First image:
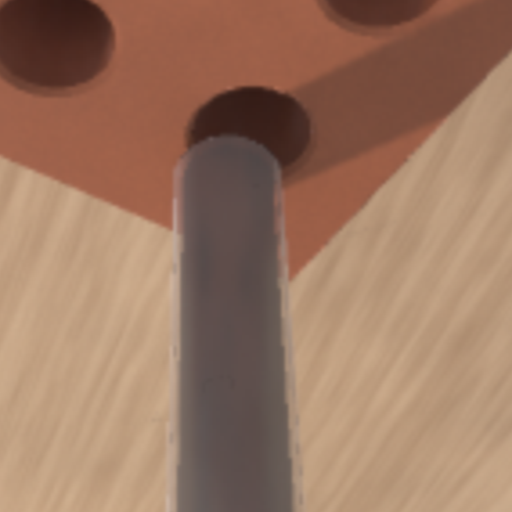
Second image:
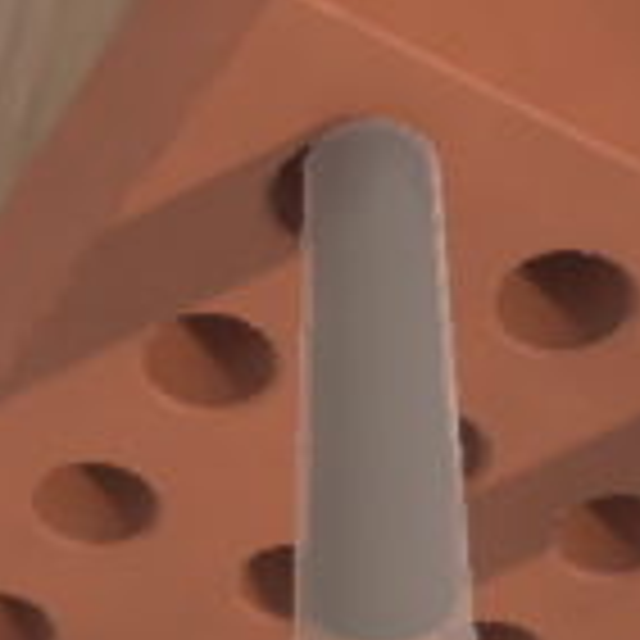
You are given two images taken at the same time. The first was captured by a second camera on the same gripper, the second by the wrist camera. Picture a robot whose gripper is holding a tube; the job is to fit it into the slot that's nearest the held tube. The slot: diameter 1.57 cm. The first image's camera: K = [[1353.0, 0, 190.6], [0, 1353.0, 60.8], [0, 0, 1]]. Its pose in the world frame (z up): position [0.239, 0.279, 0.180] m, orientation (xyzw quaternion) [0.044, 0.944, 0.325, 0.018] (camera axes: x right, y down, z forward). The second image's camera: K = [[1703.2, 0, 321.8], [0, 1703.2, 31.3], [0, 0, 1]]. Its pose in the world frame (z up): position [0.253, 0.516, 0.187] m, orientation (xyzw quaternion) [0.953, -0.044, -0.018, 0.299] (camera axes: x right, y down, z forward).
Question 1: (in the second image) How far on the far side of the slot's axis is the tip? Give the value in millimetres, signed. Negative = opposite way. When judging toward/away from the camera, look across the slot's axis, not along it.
-5.7

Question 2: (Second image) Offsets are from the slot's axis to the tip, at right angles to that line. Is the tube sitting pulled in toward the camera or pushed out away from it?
Pulled in toward the camera, 5.7 mm.

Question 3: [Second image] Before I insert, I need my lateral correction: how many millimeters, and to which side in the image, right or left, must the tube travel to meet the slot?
3.2 mm, left
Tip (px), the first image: [227, 172]
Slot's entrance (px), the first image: [251, 137]
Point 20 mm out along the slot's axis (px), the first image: [256, 247]
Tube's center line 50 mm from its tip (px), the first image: [235, 491]
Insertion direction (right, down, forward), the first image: [0.01, -0.62, 0.79]
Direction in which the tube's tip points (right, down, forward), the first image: [0.01, -0.59, 0.80]
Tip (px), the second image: [371, 164]
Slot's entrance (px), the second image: [342, 202]
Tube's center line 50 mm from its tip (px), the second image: [381, 565]
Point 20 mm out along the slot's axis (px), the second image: [342, 335]
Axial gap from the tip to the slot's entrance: 0.5 mm
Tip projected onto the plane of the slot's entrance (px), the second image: [371, 161]
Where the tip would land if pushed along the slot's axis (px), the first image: [227, 169]

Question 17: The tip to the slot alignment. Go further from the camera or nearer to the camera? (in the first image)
Nearer

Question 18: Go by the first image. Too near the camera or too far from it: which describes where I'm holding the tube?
Too far from it.
